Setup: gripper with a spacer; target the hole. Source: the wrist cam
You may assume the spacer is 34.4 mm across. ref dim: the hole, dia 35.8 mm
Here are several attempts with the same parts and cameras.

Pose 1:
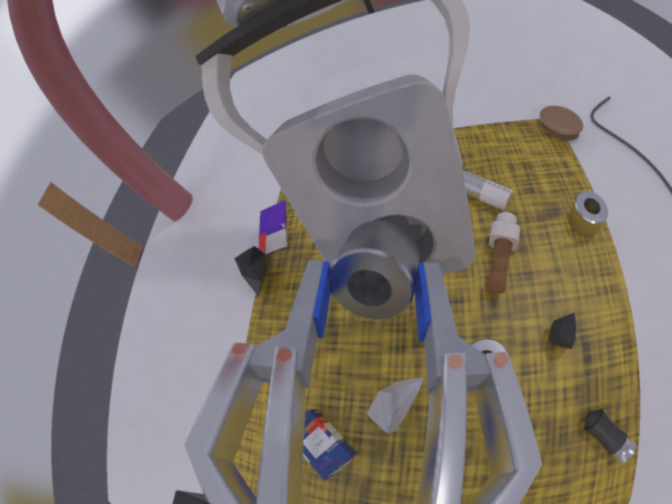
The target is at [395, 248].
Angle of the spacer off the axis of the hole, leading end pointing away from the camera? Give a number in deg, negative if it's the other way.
11.2
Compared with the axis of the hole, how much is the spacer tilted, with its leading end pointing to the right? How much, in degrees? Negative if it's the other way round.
10.6
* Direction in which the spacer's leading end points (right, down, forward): [0.31, -0.51, 0.80]

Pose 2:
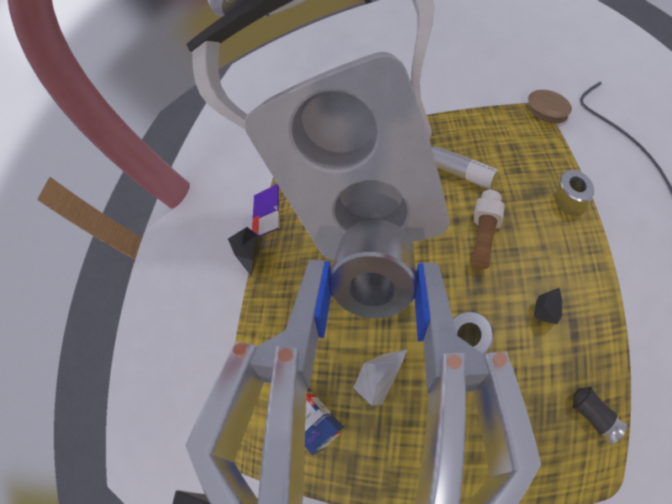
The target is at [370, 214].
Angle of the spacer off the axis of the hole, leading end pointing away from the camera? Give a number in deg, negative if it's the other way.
8.6
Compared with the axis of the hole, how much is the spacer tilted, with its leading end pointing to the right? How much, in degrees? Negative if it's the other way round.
3.5
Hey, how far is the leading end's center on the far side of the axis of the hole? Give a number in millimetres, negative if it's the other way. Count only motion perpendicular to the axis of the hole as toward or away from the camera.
7.0
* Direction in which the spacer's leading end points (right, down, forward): [0.17, -0.57, 0.80]

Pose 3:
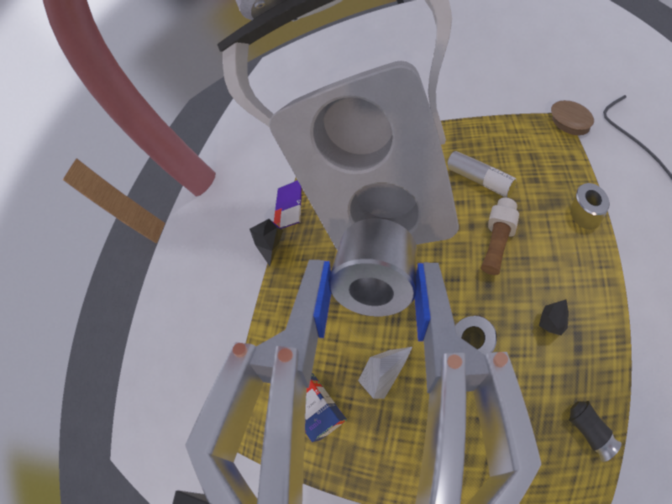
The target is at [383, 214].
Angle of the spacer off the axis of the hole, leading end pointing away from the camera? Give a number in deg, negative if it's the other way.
0.4
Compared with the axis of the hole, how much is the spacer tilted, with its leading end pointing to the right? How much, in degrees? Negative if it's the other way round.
0.0
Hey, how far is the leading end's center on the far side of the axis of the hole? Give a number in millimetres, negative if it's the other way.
0.0
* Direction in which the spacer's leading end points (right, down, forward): [0.21, -0.68, 0.70]

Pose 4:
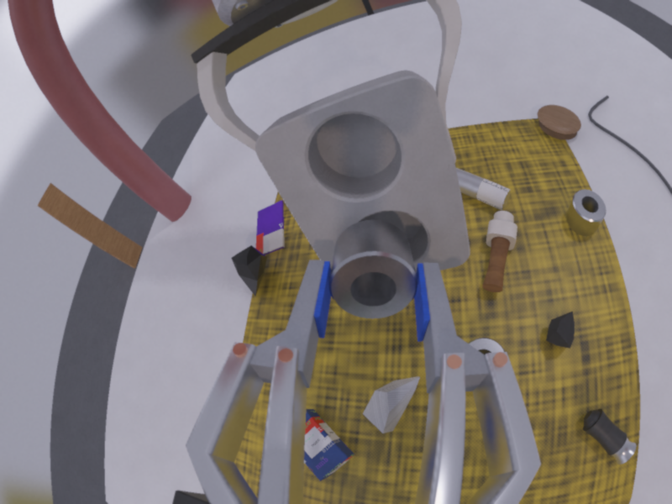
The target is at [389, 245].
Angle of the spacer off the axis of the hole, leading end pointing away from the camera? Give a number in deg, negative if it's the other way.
7.2
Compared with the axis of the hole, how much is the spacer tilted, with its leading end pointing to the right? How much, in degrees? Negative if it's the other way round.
-2.3
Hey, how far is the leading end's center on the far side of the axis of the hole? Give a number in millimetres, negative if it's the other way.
1.0
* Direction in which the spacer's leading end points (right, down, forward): [0.08, -0.56, 0.82]

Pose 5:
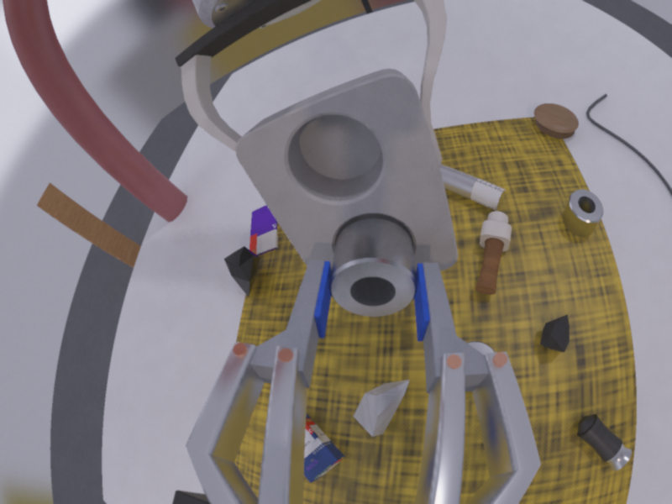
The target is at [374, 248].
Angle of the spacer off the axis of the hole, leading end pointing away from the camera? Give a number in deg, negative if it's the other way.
0.0
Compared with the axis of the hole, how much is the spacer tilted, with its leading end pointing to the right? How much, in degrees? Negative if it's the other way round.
0.0
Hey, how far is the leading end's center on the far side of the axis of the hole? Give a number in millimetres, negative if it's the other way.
0.0
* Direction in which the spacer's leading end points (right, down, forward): [0.11, -0.67, 0.74]

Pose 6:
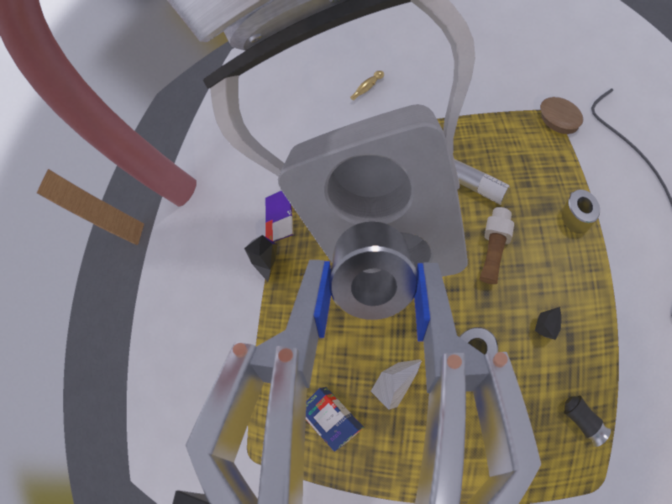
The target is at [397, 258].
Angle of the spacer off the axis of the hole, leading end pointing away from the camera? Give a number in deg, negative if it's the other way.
20.1
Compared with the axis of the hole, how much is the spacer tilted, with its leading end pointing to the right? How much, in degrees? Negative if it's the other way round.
-4.8
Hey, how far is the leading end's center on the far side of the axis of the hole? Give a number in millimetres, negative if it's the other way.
-16.7
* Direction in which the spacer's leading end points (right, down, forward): [0.06, -0.48, 0.88]

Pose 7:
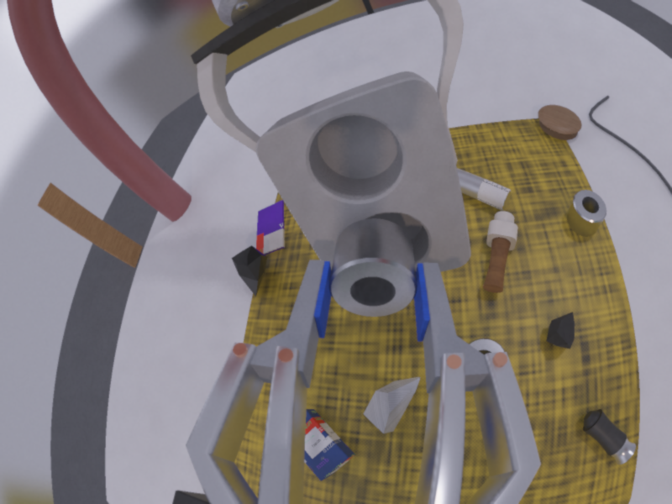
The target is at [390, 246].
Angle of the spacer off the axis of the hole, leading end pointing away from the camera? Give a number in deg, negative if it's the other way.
0.0
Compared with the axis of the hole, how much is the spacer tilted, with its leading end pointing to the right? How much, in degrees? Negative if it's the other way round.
0.0
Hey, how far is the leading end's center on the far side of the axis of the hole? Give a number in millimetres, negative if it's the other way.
-1.5
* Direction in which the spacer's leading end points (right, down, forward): [0.11, -0.67, 0.74]

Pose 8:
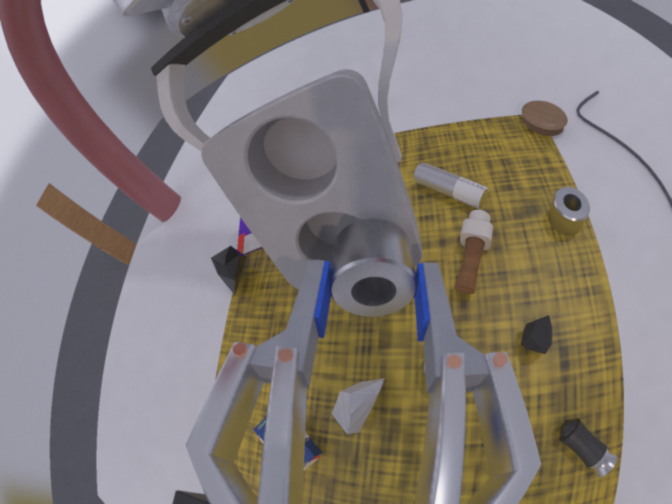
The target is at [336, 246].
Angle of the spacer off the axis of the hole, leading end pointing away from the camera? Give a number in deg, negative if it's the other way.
0.4
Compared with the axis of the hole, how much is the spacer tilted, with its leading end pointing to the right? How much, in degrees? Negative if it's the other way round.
-3.3
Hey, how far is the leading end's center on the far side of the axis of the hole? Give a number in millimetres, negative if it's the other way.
-1.8
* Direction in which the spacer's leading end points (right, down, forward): [0.05, -0.67, 0.74]
